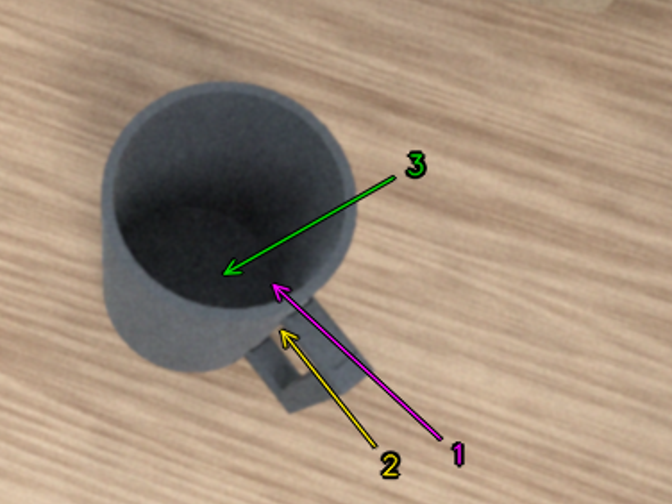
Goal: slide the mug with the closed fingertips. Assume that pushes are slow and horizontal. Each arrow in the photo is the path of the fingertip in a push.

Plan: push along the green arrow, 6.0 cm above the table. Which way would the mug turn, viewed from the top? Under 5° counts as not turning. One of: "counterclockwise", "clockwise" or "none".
clockwise
